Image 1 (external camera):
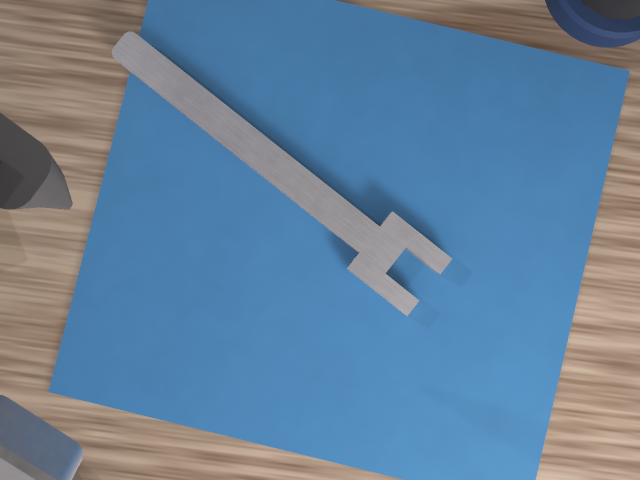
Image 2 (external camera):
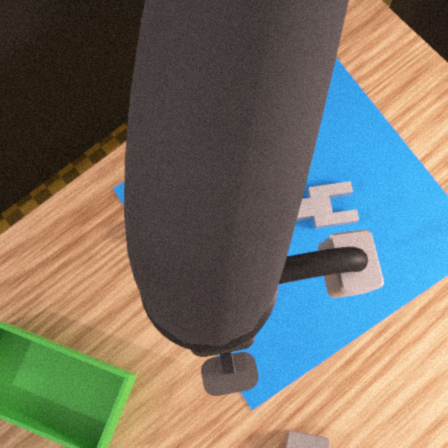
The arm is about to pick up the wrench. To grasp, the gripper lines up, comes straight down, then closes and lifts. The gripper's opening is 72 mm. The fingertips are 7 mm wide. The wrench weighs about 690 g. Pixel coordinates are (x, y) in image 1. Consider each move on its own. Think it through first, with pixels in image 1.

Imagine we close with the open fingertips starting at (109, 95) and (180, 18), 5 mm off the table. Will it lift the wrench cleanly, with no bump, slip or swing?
Way in: clear.
The fingers overlap it by 8 mm from their tips.
Width at the pads: 22 mm
Once gripped, the pads press on it head-on.
Weight: about 690 g
Center of mass: (288, 176), 128 mm horizontally from the middle of where it's gripped
That's more twist than the pads can resist.
Answer: No

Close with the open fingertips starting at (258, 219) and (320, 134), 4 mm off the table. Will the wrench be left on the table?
Way in: clear.
The fingers overlap it by 9 mm from their tips.
Width at the pads: 22 mm
Once gripped, the pads press on it head-on.
Weight: about 690 g
Center of mass: (288, 176), 1 mm horizontally from the middle of where it's gripped
The pads can hold that.
Answer: No

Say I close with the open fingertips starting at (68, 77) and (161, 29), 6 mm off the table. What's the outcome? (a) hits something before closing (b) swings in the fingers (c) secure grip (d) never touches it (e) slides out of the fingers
Way in: clear.
The fingers overlap it by 7 mm from their tips.
They meet a corner or a slope.
That's too steep for friction to hold.
Answer: e
